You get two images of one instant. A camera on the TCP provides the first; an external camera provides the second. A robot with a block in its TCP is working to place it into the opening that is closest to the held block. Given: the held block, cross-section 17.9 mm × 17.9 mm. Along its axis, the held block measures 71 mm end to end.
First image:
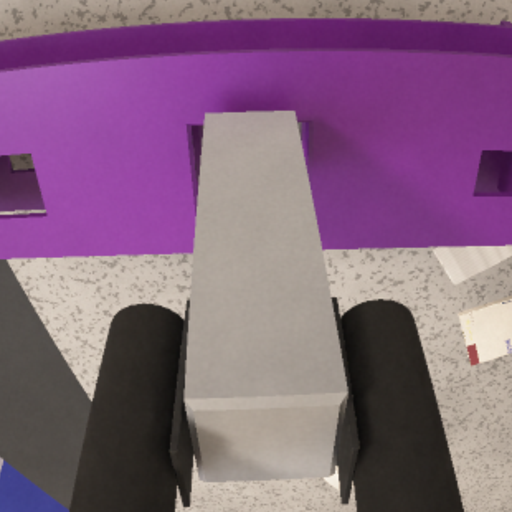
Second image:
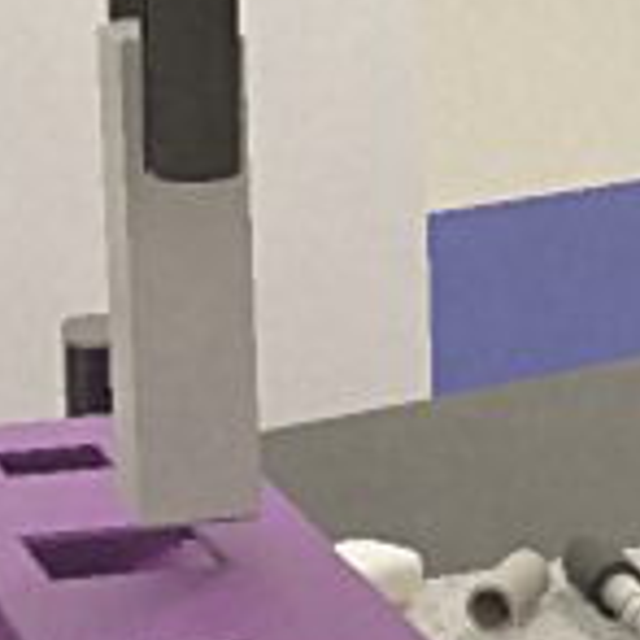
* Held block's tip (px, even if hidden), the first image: [250, 148]
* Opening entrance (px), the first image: [251, 176]
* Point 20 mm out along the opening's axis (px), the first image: [251, 228]
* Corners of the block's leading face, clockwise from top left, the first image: [210, 115], [289, 112], [288, 179], [214, 182]
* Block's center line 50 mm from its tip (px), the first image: [260, 321]
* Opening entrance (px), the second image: [123, 549]
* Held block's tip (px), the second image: [188, 510]
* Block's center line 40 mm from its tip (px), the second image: [178, 240]
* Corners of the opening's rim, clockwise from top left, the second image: [22, 536], [190, 521], [228, 562], [53, 579]
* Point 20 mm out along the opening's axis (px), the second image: [118, 414]
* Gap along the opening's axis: 5.0 mm
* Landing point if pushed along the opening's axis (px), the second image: [190, 543]
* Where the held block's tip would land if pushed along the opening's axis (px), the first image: [250, 137]

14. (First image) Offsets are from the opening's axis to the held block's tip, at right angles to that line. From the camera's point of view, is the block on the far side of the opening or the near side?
The near side

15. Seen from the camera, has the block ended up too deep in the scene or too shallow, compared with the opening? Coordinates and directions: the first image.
Too shallow

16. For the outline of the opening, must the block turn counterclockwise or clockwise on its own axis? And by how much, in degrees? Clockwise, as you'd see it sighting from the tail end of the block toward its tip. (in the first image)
Counterclockwise, 0.7 degrees

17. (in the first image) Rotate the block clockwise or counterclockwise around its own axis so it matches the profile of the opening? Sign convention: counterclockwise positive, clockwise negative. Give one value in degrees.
0.7

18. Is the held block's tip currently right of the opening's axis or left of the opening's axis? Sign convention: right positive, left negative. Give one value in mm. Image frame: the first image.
-0.3

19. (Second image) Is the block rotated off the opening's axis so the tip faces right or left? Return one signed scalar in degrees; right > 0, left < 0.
0.1

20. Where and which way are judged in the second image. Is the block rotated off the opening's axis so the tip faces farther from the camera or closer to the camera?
Farther

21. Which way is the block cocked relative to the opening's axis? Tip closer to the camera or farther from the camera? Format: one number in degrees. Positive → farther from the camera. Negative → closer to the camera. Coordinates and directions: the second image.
1.7
